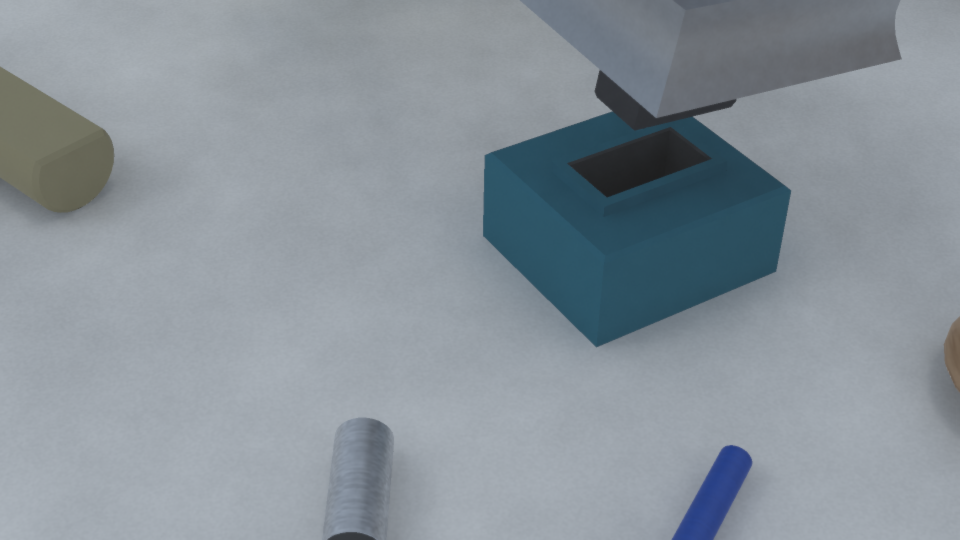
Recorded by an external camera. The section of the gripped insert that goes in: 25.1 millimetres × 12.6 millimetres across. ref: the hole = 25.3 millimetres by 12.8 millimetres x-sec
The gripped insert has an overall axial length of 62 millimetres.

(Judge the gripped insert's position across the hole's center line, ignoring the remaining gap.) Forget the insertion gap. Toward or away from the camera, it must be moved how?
Away from the camera
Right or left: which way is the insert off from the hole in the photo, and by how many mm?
Right, 3 mm
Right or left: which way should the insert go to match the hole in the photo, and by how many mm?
Left, 3 mm
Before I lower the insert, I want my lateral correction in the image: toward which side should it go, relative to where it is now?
The left.
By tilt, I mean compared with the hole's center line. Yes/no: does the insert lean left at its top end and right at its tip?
no
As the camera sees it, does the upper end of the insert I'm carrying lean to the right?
Yes
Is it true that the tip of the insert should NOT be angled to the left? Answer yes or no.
yes
